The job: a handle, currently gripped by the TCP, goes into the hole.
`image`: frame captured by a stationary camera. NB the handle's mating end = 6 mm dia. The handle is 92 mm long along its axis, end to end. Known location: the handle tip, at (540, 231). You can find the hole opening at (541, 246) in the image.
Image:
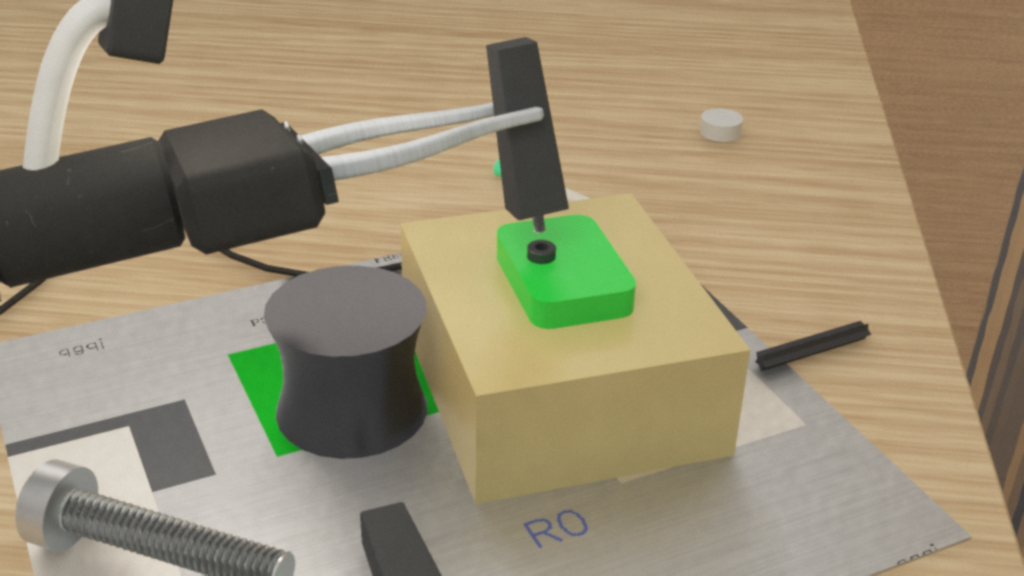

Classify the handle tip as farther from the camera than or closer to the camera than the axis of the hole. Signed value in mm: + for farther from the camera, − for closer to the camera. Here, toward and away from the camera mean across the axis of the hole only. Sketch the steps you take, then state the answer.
Tip at (540, 231), hole at (541, 246)
Gap along the axis ≈ 7.3 mm
Pushed straight in, it lands at (539, 243)
Its miss has a component of 2.7 px farther from the camera
Scale that way ≈ 1.06 px/mm
Offset = 2.7 / 1.06 = 2.5 mm
So: 2.5

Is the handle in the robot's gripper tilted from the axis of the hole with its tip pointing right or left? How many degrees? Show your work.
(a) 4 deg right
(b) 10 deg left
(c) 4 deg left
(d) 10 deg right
Tip at (540, 231)
50 mm back along its center line: (524, 131)
If it were straight, that would be at (543, 138)
The difference has a component of 19.2 px left
At about 2.13 px/mm, that's 19.2 / 2.13 = 9.0 mm
Its tail end leans asin(9.0 / 50) = 10° that way, so its tip points right
So: d

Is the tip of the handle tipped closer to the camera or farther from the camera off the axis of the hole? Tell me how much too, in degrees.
Closer, 12 deg

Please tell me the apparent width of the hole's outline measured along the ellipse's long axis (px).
14 px

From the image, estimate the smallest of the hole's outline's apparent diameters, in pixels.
7 px

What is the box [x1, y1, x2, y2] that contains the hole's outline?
[534, 243, 548, 250]

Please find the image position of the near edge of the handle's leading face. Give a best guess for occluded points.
(539, 233)

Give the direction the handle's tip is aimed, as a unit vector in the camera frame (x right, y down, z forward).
[0.15, 0.92, 0.35]

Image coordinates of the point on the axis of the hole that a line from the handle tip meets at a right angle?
(542, 233)
